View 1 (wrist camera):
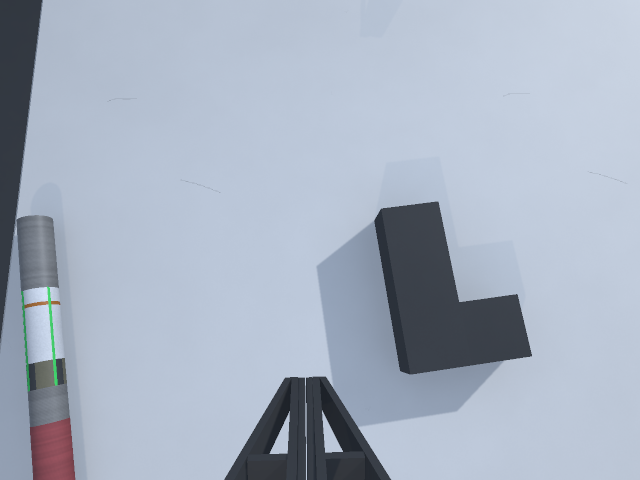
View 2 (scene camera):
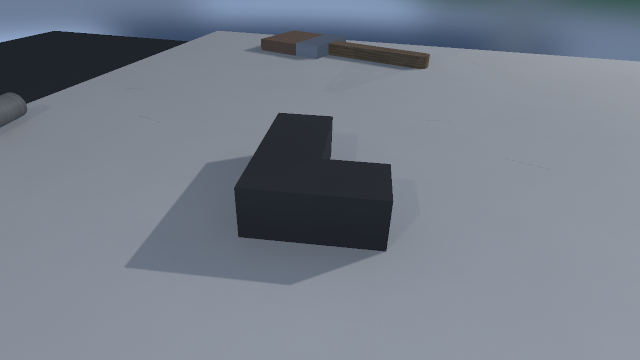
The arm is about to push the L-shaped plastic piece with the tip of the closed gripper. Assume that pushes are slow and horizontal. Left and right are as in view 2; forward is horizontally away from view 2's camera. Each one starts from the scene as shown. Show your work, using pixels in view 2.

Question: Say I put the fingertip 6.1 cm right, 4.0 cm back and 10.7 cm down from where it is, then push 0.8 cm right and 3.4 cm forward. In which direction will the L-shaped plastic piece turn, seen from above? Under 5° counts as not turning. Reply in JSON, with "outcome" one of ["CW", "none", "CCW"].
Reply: Center of mass: [306, 176]
Path: [269, 256] to [298, 201]
Looking along the push, its line passes 0.2 cm right of the center of mass.
That leaves almost no lever to turn it.
Answer: {"outcome": "none"}

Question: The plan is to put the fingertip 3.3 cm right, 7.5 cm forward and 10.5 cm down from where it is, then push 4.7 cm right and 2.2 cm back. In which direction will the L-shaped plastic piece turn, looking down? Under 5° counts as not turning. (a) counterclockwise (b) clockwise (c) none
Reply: Center of mass: [306, 176]
Path: [242, 121] to [325, 139]
Looking along the push, its line passes 3.7 cm left of the center of mass.
Pushing on the left turns it clockwise.
Answer: b
